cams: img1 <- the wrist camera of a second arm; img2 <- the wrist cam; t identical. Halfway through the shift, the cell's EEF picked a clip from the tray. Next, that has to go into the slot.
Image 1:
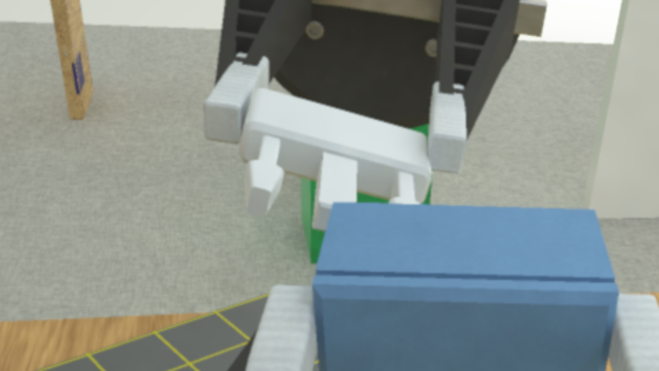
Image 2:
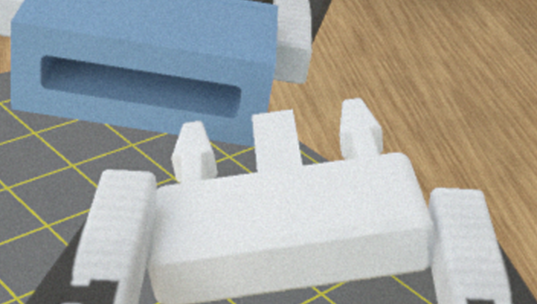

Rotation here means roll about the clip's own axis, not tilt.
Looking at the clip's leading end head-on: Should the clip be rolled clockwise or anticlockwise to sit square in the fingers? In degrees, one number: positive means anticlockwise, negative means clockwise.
10
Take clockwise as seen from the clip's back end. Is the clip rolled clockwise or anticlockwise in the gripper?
anticlockwise
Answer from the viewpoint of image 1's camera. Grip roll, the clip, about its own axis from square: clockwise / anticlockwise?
clockwise
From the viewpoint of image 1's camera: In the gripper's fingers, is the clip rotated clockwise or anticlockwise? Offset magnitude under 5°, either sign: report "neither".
clockwise
